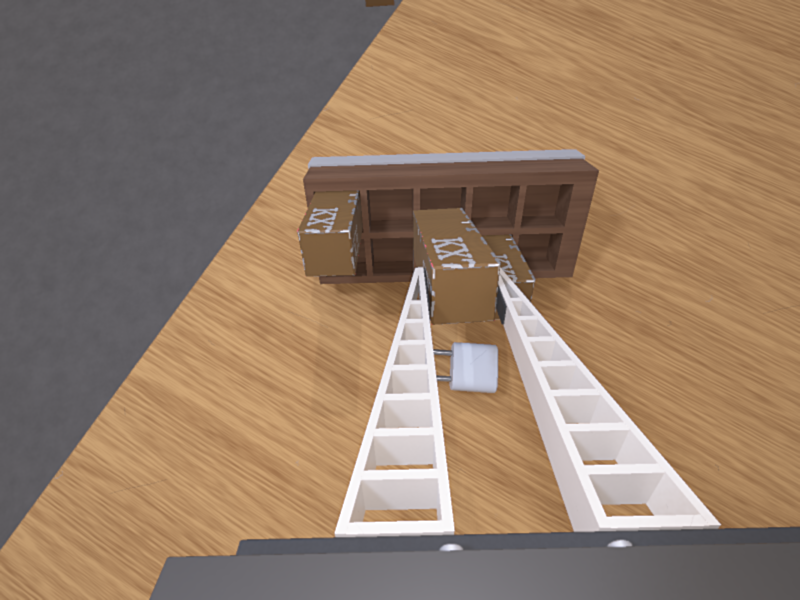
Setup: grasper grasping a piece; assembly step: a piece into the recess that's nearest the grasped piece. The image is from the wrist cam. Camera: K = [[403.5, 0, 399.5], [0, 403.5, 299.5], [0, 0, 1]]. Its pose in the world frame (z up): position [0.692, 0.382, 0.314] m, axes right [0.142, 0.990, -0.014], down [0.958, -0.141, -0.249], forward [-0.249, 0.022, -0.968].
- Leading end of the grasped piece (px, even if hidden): (436, 232)
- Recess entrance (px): (442, 210)
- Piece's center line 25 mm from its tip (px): (443, 247)
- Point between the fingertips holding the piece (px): (456, 275)
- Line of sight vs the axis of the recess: 23 degrees
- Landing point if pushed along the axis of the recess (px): (432, 210)
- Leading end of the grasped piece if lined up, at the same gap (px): (448, 232)
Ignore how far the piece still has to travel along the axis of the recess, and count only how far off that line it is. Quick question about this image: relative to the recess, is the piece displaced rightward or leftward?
It's displaced leftward.
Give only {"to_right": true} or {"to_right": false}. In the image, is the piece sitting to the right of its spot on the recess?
{"to_right": false}
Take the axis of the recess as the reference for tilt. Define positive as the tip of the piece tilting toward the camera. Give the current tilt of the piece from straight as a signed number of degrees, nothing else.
-4
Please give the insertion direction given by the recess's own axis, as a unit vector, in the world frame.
[-0.75, 0.09, -0.66]
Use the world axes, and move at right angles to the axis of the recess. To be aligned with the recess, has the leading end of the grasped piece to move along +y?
Yes
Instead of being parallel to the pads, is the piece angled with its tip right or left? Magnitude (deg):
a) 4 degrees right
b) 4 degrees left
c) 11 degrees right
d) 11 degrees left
b
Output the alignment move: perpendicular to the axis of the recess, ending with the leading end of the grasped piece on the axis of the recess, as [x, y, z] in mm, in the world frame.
[0.9, 6.5, -0.2]
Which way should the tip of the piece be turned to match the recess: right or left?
Right
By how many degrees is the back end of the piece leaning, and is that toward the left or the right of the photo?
5°, toward the right.
